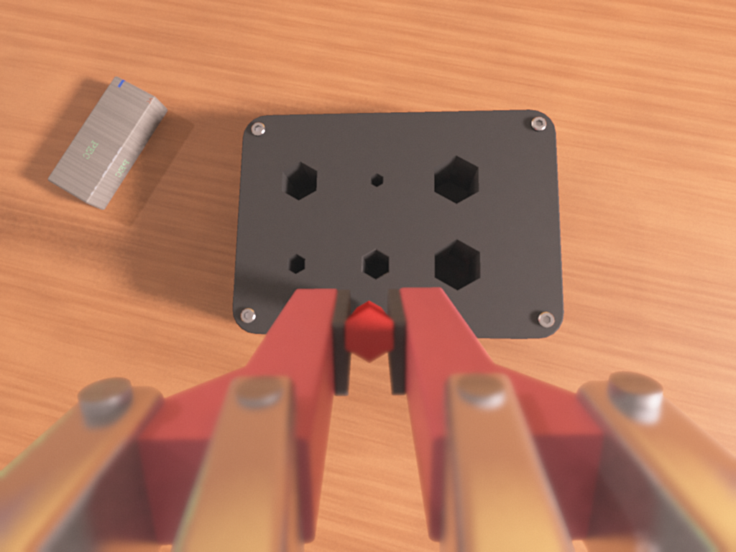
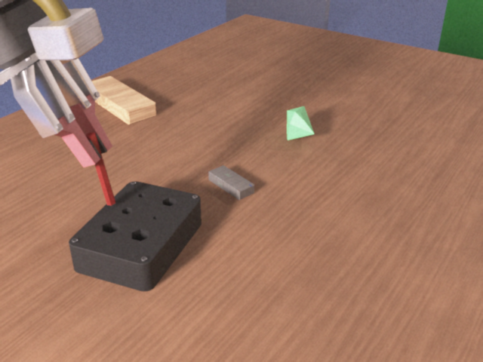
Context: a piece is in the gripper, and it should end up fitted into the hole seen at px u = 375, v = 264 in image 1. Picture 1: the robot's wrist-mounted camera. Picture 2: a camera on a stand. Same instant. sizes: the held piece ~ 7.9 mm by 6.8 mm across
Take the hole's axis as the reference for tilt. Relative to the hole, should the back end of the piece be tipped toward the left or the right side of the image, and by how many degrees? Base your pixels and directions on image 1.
Toward the left side, 4.2 degrees
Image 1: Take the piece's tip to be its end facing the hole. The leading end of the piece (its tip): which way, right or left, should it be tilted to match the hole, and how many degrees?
Right, 4.2°
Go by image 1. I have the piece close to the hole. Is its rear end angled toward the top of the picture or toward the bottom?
Bottom
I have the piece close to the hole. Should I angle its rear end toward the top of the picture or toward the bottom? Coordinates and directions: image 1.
Top
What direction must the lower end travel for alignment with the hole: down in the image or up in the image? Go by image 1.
up
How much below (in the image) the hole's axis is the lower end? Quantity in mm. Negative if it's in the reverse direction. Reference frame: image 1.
15.2
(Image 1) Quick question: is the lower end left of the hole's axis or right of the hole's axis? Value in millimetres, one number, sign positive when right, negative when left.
-1.8
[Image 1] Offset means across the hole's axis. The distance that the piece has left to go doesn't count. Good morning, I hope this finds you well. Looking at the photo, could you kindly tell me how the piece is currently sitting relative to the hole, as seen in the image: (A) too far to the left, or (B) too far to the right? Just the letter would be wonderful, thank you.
A
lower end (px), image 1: (369, 314)
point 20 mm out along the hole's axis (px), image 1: (371, 251)
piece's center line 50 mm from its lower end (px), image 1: (369, 327)
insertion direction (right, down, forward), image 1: [0.07, 0.14, 0.99]
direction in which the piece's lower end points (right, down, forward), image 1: [0.00, 0.04, 1.00]
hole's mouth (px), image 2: (126, 210)
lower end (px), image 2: (111, 202)
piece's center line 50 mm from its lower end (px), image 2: (95, 151)
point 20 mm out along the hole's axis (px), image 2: (124, 190)
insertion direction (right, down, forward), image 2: [-0.01, 0.85, 0.53]
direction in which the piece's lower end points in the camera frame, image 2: [0.12, 0.82, 0.56]
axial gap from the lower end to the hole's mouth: 3.2 mm
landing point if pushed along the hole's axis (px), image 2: (111, 206)
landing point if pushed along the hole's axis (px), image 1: (369, 314)
